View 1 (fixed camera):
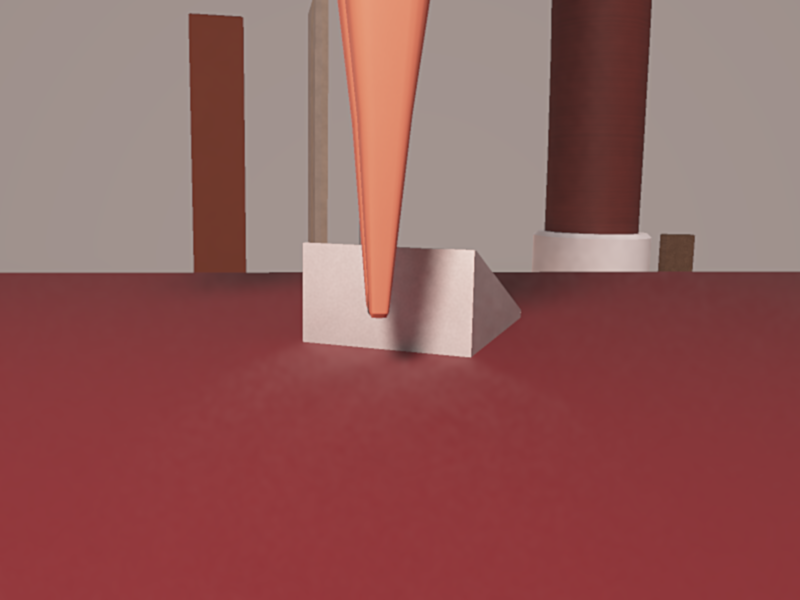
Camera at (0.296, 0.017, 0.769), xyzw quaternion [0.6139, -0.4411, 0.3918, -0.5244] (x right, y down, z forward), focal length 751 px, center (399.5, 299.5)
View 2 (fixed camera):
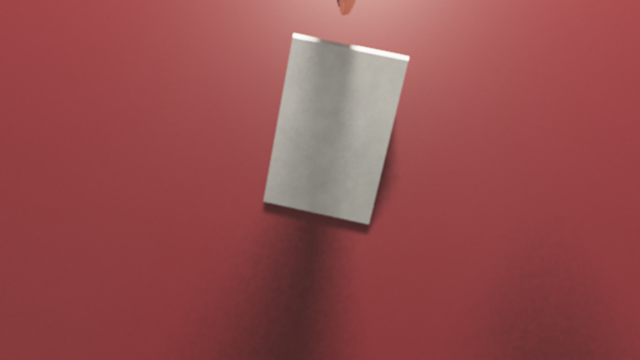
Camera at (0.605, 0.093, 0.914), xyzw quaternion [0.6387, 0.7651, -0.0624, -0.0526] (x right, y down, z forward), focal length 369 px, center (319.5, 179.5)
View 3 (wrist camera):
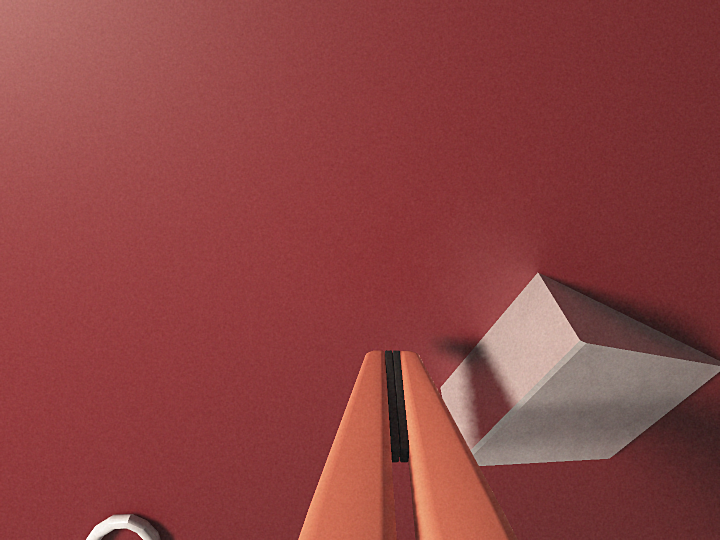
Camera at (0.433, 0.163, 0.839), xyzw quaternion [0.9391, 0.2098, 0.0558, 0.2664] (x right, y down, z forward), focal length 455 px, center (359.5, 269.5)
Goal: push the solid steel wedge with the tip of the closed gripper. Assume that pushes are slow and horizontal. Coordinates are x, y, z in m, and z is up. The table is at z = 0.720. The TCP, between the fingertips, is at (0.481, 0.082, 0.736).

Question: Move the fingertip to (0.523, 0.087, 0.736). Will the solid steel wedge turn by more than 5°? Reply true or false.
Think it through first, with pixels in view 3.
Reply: The push goes from (392, 355) to (518, 387).
In view 3, it goes mostly right.
The center of mass is at (564, 387). Projected to the push's height, it's at (570, 399).
The push's line passes through the center of mass.
Pushing right, through the center of mass, slides it with almost no turn.
Answer: false
